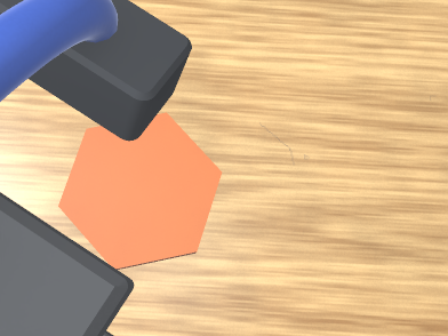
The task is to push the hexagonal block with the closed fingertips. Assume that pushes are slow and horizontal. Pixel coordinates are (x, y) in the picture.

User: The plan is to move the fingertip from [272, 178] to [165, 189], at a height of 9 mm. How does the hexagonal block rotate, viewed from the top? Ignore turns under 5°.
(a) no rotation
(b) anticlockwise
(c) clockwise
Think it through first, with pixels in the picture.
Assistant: In the picture, it goes mostly left.
The center of mass is at [141, 191].
The push's line passes through the center of mass.
Pushing left, through the center of mass, slides it with almost no turn.
Answer: a
